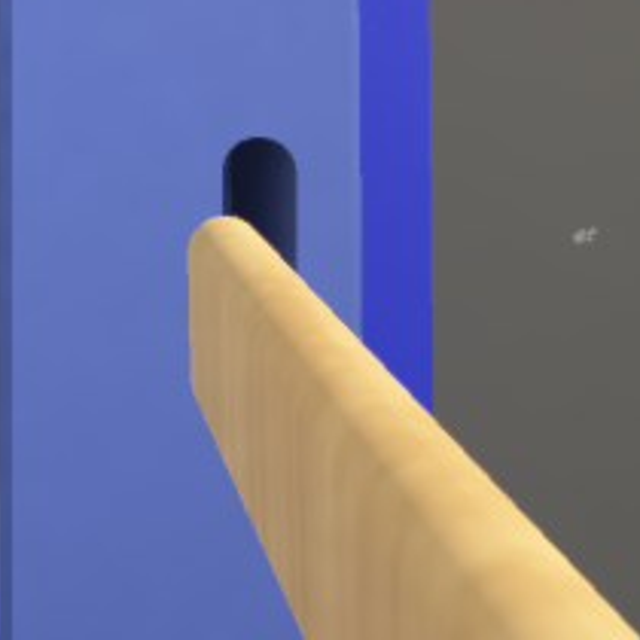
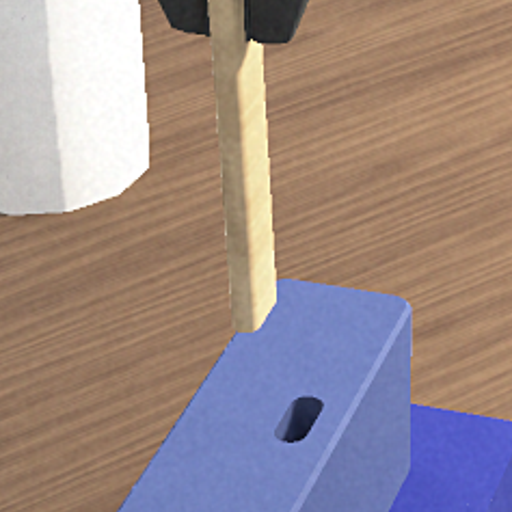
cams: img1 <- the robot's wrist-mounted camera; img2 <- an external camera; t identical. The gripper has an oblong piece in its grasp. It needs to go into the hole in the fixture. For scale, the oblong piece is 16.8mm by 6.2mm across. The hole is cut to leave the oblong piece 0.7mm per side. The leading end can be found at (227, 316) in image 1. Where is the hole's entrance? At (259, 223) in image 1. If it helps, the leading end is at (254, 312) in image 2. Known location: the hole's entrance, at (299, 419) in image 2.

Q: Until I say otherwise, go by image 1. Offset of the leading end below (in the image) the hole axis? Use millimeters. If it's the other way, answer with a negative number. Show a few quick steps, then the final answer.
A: Leading end at (227, 316), hole at (259, 223)
Gap along the axis ≈ 28.3 mm
Pushed straight in, it lands at (175, 243)
Its miss has a component of 21.1 px down in the image
Scale that way ≈ 9.59 px/mm
Offset = 21.1 / 9.59 = 2.2 mm
Answer: 2.2
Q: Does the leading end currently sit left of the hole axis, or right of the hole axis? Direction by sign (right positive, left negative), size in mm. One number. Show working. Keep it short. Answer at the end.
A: Leading end at (227, 316), hole at (259, 223)
Gap along the axis ≈ 28.3 mm
Pushed straight in, it lands at (175, 243)
Its miss has a component of 85.0 px left
Scale that way ≈ 9.76 px/mm
Offset = 85.0 / 9.76 = 8.7 mm
Answer: -8.7
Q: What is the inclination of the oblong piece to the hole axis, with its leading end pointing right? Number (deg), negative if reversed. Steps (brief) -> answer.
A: Leading end at (227, 316)
50 mm back along its center line: (415, 611)
If it were straight, that would be at (436, 615)
The difference has a component of 21.2 px left
At about 22.64 px/mm, that's 21.2 / 22.64 = 0.9 mm
Its rear end leans asin(0.9 / 50) = 1° that way, so its leading end points right
Answer: 1
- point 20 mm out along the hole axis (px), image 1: (308, 269)
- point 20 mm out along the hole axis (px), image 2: (296, 345)
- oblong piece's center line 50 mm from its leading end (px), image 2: (240, 104)
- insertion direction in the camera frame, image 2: [0.07, 0.78, 0.63]
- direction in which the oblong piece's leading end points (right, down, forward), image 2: [0.09, 0.78, 0.62]
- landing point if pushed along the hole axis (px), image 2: (259, 418)
